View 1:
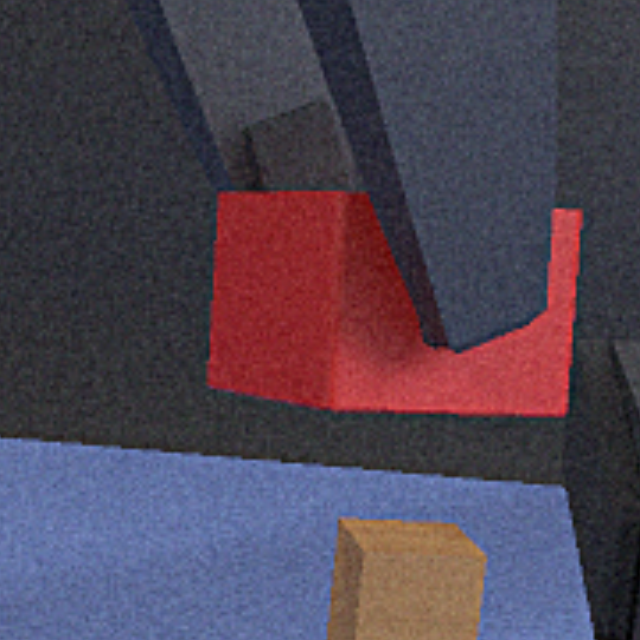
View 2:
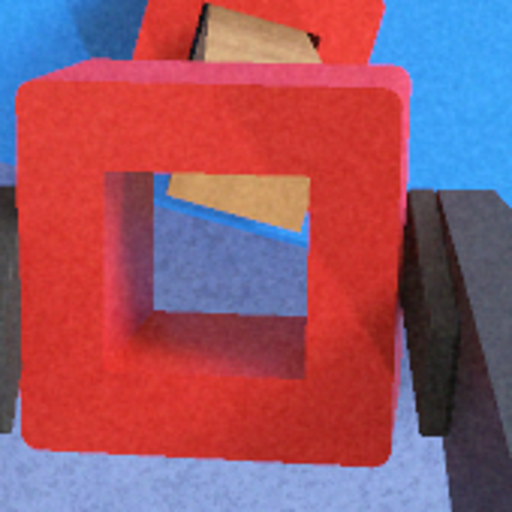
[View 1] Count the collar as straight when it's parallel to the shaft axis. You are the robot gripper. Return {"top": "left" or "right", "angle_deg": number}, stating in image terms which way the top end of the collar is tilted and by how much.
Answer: {"top": "left", "angle_deg": 2}

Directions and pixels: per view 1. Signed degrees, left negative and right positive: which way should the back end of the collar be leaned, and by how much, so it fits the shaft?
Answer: +2°

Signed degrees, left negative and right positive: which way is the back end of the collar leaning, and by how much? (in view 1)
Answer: -2°

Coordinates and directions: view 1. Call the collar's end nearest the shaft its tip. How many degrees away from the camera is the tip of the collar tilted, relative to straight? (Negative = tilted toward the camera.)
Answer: -8°

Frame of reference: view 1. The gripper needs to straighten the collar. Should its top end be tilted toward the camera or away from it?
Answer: toward

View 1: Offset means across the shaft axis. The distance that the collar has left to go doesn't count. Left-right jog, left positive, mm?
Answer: -3.8 mm

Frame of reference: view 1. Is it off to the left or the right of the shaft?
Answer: left

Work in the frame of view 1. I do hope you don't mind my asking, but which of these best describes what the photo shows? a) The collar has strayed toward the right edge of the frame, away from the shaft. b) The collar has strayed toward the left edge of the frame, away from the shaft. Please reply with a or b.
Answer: b

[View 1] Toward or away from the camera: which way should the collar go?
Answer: Away from the camera
